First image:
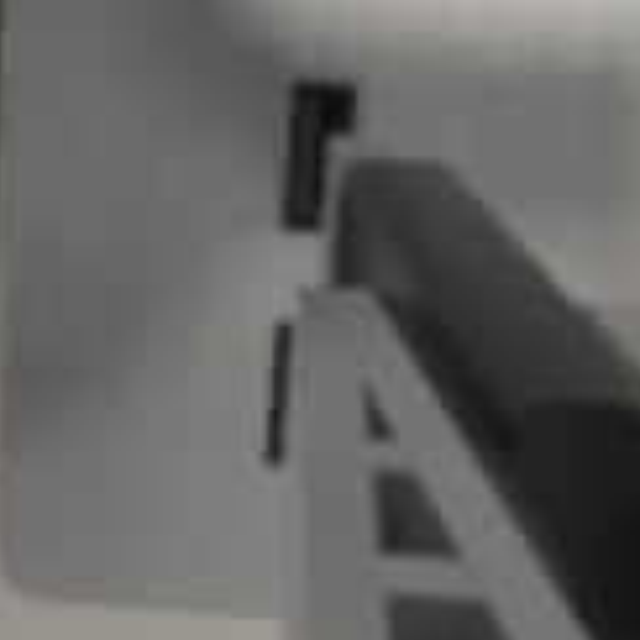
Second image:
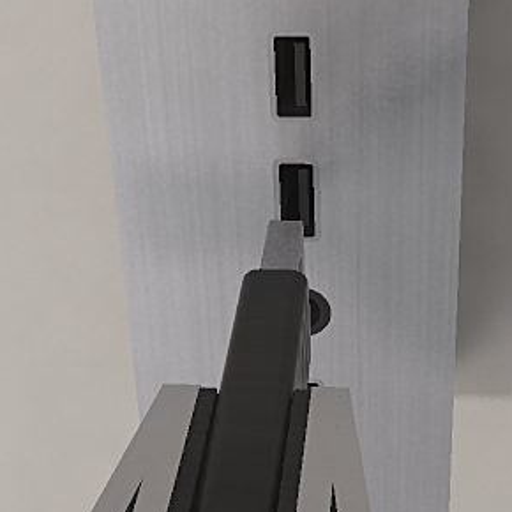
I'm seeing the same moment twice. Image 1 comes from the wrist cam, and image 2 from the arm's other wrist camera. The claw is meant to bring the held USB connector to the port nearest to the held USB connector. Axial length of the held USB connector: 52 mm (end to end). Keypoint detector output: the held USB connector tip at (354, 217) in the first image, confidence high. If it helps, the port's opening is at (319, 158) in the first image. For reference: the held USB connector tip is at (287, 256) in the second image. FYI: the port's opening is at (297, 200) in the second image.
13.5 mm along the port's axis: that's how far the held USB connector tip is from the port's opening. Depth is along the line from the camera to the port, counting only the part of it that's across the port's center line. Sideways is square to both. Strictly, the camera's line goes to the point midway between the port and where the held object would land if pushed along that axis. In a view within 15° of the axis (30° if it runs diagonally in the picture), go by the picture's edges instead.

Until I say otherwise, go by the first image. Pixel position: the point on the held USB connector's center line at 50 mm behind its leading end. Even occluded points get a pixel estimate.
(567, 520)
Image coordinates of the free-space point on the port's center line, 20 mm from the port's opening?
(374, 250)
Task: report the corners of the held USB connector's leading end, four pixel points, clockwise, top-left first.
(328, 135), (392, 138), (381, 299), (317, 295)
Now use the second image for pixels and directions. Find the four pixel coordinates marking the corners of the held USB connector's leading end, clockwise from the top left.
(268, 218), (303, 219), (305, 291), (272, 291)
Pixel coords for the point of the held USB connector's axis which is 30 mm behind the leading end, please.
(259, 428)
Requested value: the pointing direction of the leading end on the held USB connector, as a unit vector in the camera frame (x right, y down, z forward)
[0.02, -0.46, 0.89]
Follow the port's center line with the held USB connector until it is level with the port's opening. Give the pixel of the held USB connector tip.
(297, 200)
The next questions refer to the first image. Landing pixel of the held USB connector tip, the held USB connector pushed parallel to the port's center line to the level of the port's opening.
(319, 158)
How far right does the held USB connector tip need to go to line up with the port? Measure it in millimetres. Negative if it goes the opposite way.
0.0
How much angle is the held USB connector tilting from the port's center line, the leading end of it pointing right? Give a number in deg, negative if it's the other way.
-2
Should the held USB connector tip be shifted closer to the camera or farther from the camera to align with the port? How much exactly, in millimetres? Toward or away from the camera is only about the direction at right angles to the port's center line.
0.0 mm
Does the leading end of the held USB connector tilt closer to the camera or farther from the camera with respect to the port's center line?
farther
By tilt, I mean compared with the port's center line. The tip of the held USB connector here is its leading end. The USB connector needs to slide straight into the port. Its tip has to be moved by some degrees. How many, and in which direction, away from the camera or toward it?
2 degrees, toward the camera.
